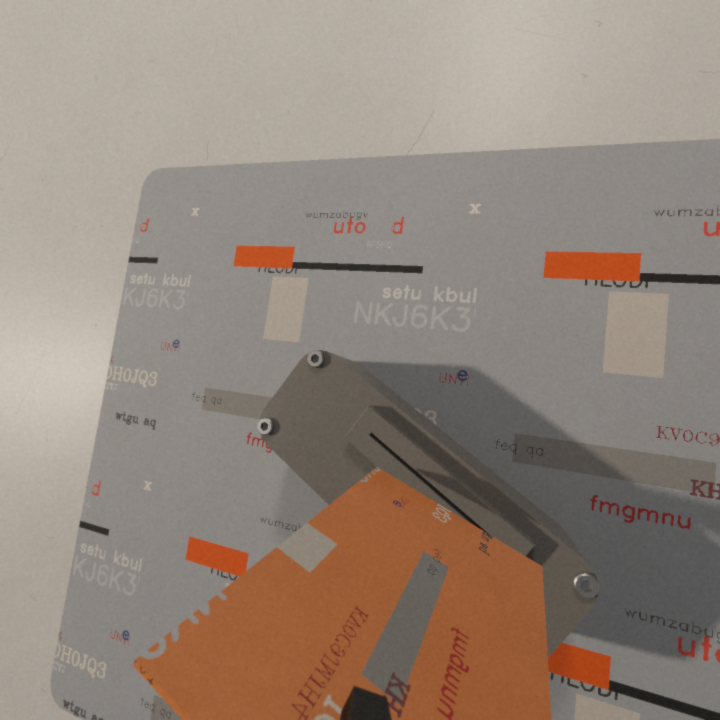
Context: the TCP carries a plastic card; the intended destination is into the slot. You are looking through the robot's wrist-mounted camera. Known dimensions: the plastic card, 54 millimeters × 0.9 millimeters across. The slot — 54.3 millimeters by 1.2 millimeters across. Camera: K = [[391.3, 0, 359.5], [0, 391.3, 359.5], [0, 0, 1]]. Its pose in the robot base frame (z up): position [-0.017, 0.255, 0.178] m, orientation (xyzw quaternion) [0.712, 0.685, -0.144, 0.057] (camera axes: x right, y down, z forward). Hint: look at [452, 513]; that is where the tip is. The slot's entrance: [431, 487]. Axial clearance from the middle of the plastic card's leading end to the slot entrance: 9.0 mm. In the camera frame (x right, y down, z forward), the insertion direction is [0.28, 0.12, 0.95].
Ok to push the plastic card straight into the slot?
Not yet. Swing the plastic card's back end 7° right and 8° up in the image, pivoting on its tip. Turn it 12° clockwise, as seen from its back end. Shift the plastic card 7.0 mm left and 5.7 mm up in the image. Then guide it straight in.

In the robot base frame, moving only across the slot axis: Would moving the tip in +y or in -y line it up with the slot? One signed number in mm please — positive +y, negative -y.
-6.9

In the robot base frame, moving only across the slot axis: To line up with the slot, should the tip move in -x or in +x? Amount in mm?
5.8 mm -x

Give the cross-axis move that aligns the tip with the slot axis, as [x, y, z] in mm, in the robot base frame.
[-5.8, -6.9, 0.0]

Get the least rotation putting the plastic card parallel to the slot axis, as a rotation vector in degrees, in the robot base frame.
[-7, -8, 0]
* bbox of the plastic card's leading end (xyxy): [379, 468, 537, 565]
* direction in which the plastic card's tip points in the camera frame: [0.40, -0.03, 0.92]
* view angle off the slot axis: 13°
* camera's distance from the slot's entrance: 13.9 cm
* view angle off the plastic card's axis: 25°
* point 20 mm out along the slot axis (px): [424, 500]
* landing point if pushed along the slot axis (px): [454, 506]
